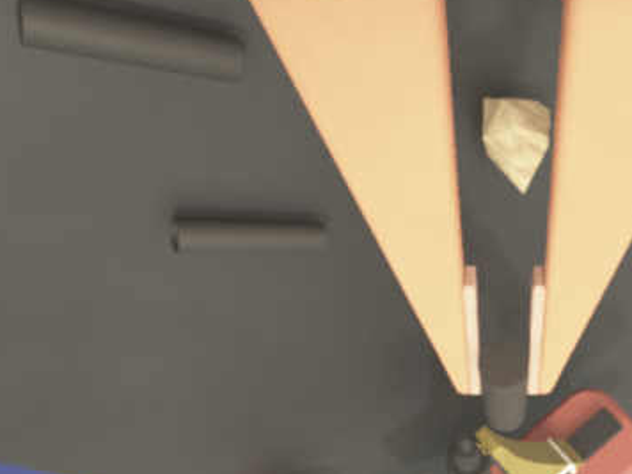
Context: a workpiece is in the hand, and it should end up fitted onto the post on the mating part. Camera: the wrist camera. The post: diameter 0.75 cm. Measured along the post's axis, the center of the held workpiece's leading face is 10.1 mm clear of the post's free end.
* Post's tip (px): (464, 437)
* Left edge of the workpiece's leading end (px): (485, 413)
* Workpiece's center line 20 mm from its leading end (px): (504, 393)
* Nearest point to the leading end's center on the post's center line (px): (463, 423)
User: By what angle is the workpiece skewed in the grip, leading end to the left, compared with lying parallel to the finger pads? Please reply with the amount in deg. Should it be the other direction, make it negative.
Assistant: -1
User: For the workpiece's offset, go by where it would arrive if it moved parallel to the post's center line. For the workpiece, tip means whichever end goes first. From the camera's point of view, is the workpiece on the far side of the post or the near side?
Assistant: The far side
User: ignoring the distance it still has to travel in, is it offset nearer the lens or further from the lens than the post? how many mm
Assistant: further from the lens, 3 mm
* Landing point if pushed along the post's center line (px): (505, 426)
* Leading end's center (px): (505, 412)
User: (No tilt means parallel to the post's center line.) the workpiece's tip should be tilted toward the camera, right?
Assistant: yes
